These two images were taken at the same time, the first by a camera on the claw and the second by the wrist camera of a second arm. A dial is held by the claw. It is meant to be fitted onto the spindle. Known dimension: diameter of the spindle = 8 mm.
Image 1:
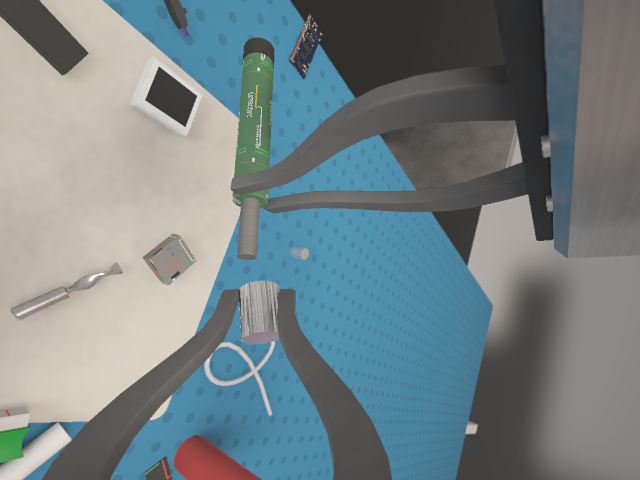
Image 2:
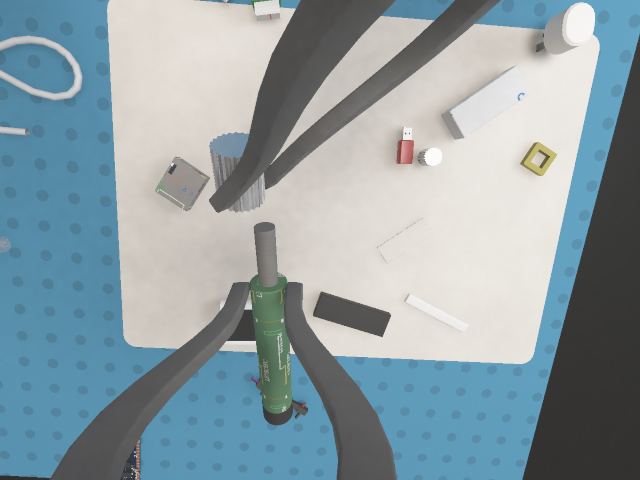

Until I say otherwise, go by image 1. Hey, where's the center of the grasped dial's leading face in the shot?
[259, 289]
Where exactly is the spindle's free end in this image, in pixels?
[246, 257]
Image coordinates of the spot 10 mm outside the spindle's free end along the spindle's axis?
[245, 280]
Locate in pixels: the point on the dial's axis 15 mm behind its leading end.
[262, 324]
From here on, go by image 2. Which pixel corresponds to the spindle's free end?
[264, 226]
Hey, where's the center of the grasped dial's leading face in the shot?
[241, 197]
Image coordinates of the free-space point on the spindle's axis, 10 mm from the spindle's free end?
[262, 202]
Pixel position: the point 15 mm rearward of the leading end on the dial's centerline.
[238, 160]
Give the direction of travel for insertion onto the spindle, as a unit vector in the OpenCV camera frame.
[0.00, 0.85, 0.52]
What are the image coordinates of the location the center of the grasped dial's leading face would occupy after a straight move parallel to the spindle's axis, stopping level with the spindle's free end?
[244, 228]
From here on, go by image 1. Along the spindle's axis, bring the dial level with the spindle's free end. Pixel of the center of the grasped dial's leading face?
[260, 261]
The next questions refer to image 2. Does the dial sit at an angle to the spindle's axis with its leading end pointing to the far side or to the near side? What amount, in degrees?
12.7° to the far side
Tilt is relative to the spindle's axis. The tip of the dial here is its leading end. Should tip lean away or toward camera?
toward
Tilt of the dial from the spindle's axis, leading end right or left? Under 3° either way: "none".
none
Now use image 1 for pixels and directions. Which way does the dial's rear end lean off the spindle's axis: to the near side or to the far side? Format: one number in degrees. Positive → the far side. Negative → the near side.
-10.8
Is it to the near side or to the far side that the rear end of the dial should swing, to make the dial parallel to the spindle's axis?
far side
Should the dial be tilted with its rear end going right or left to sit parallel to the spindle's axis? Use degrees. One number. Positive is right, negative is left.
-6.8
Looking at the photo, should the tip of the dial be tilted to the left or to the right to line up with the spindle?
To the right.
